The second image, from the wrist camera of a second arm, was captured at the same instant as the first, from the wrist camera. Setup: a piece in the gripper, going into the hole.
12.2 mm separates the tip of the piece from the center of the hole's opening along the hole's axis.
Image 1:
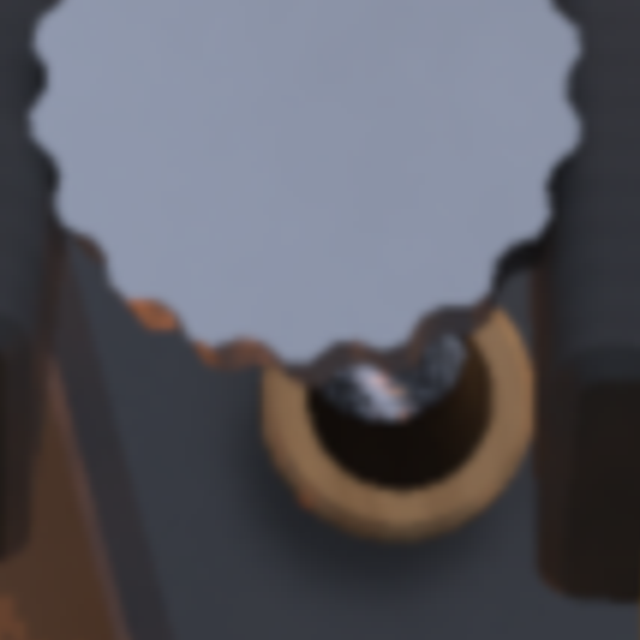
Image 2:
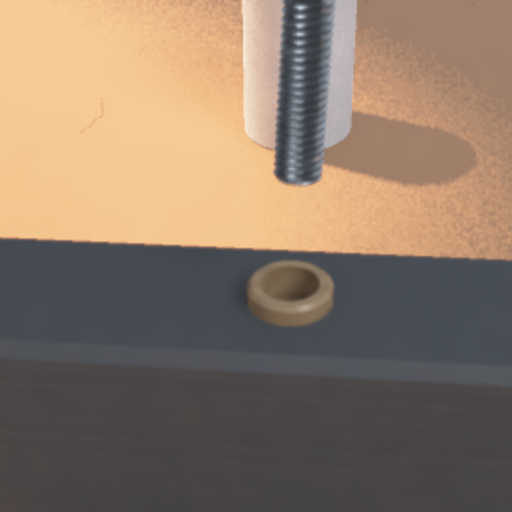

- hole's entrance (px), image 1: (399, 395)
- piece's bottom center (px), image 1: (385, 338)
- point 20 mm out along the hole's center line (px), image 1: (443, 308)
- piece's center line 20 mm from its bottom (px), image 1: (349, 225)
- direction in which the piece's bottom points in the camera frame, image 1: [0.08, 0.31, 0.95]
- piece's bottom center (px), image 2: (297, 176)
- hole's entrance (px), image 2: (290, 283)
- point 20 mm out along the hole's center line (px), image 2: (292, 110)
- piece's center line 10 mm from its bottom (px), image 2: (304, 79)
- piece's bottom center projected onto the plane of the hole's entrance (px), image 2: (296, 277)
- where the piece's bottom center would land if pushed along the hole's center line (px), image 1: (363, 389)
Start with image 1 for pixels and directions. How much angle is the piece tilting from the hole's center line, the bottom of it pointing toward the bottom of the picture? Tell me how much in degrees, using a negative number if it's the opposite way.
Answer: +0.5
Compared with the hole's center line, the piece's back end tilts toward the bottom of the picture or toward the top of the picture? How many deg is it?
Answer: 0.5 degrees up
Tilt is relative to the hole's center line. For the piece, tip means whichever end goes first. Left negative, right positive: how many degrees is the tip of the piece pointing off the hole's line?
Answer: 6.1°
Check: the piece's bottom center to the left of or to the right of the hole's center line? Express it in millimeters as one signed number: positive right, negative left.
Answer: -1
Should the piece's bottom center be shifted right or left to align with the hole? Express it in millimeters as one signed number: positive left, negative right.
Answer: -1
